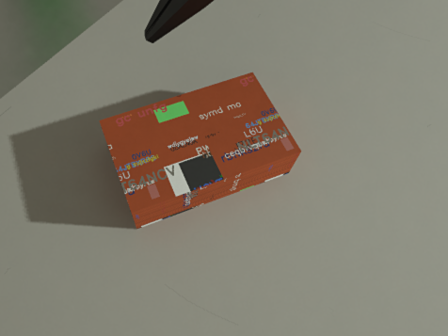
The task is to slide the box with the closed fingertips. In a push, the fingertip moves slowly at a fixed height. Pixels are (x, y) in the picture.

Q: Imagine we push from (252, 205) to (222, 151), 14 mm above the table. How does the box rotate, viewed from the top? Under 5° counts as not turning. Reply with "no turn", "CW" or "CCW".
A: CCW
